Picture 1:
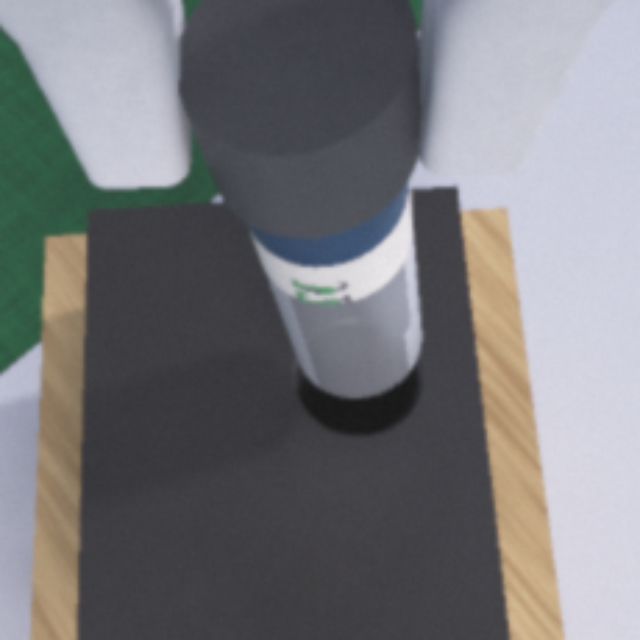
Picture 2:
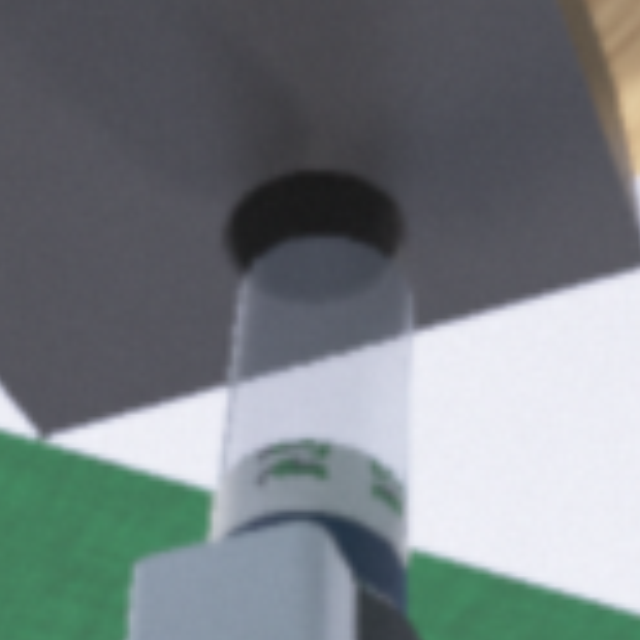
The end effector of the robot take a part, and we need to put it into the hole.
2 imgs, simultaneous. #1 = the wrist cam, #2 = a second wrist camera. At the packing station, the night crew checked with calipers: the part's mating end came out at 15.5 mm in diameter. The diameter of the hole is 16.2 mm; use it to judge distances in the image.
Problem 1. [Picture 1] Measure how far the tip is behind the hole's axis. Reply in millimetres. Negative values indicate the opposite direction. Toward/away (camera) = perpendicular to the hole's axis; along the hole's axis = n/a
0.8
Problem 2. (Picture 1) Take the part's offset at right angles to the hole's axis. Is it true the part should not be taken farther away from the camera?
Yes
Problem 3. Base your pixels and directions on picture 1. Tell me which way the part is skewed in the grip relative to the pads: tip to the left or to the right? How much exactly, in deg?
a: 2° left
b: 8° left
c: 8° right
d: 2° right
c
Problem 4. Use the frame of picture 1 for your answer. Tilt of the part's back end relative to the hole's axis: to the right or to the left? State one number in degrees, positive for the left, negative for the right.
7
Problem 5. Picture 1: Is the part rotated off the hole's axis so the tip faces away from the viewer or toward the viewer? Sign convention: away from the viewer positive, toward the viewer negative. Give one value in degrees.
3
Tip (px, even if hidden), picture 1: (358, 342)
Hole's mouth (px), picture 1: (357, 376)
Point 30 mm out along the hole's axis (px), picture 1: (369, 255)
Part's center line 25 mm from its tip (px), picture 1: (335, 241)
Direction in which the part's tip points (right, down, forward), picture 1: [0.21, 0.29, 0.93]
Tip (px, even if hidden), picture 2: (326, 298)
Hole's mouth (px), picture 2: (315, 238)
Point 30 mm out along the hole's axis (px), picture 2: (326, 493)
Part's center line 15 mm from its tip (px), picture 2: (318, 412)
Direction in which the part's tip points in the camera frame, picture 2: [0.01, -0.69, 0.73]
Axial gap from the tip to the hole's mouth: 8.1 mm
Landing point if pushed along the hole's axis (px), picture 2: (323, 235)
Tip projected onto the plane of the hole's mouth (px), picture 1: (355, 370)
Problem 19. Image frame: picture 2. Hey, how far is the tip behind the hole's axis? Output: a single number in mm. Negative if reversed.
-0.4
